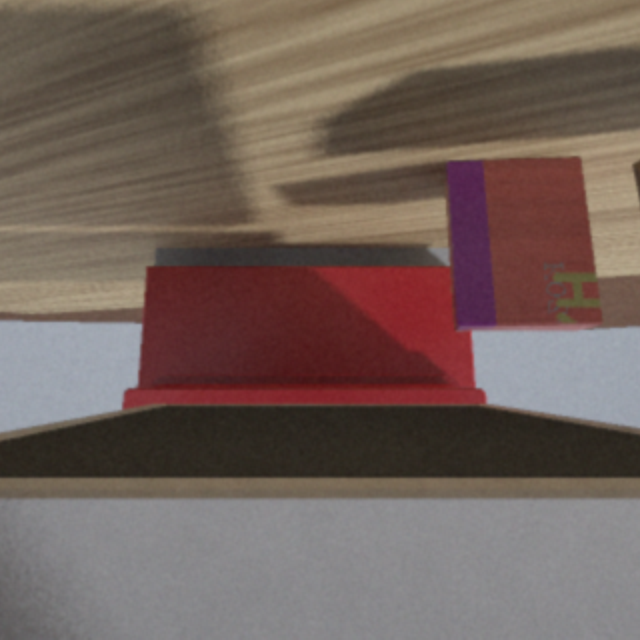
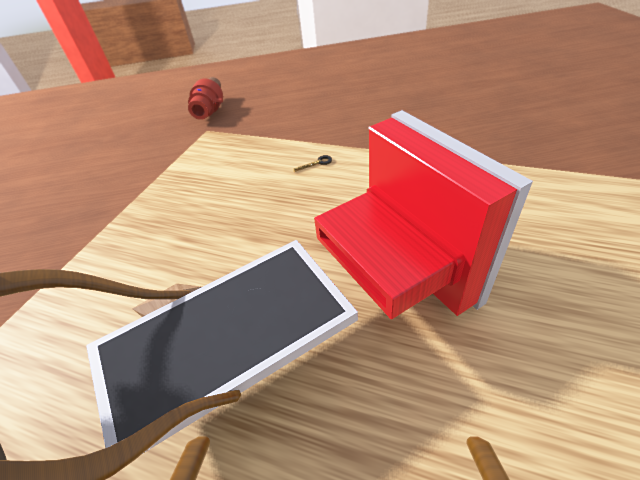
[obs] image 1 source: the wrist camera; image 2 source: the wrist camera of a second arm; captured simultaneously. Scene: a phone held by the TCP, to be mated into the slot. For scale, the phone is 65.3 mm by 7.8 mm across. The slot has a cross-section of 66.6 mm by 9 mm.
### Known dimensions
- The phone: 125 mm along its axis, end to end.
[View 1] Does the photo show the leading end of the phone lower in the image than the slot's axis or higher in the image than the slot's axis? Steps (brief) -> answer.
Tip at (322, 426), slot at (304, 439)
Gap along the axis ≈ 14.9 mm
Pushed straight in, it lands at (321, 421)
Its miss has a component of 18.1 px toward the top of the picture
Scale that way ≈ 5.34 px/mm
Offset = 18.1 / 5.34 = 3.4 mm
Answer: Higher
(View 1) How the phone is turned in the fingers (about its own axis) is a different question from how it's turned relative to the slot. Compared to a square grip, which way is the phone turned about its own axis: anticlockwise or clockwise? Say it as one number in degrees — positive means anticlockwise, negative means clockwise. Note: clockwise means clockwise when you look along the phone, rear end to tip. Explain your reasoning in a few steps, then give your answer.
Across its tip, its midline runs from (152, 426) to (492, 426)
Square in the fingers, that would run from (152, 426) to (492, 426)
So it's rolled about 0°
Answer: 0
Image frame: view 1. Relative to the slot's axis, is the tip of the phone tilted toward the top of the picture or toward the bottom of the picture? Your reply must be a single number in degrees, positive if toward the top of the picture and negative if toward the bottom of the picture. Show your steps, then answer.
Tip at (322, 426)
50 mm back along its center line: (327, 448)
If it were straight, that would be at (327, 452)
The difference has a component of 3.8 px toward the top of the picture
At about 8.37 px/mm, that's 3.8 / 8.37 = 0.5 mm
Its rear end leans asin(0.5 / 50) = 1° that way, so its tip points toward the bottom of the picture
Answer: -1
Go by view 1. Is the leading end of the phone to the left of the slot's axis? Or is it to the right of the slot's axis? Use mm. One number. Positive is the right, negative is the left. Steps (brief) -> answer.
Tip at (322, 426), slot at (304, 439)
Gap along the axis ≈ 14.9 mm
Pushed straight in, it lands at (321, 421)
Its miss has a component of 16.6 px to the right
Scale that way ≈ 4.8 px/mm
Offset = 16.6 / 4.8 = 3.5 mm
Answer: +3.5
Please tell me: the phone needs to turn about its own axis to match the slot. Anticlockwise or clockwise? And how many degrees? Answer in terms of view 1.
0°
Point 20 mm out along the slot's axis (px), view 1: (303, 448)
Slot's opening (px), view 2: (349, 264)
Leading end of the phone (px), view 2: (325, 276)
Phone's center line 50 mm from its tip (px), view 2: (246, 320)
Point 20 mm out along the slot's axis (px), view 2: (320, 280)
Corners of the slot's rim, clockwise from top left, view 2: (318, 227), (386, 298), (385, 308), (320, 237)
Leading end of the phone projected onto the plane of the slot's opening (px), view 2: (346, 264)
